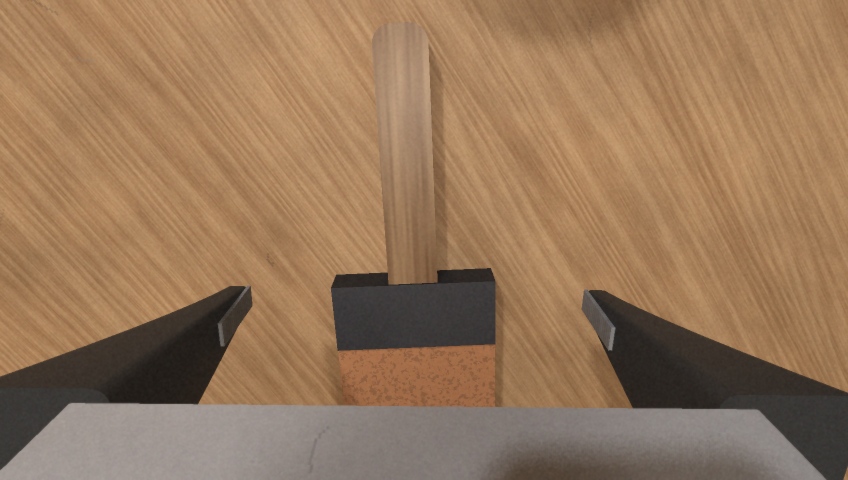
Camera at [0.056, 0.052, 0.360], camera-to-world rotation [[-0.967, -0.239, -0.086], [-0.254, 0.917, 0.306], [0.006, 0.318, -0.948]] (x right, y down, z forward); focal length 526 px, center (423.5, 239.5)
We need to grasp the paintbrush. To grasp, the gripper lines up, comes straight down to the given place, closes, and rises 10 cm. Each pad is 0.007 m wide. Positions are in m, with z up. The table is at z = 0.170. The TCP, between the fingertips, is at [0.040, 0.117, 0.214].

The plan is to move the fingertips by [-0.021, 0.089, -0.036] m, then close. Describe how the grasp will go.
The fingers miss it, and close on air.
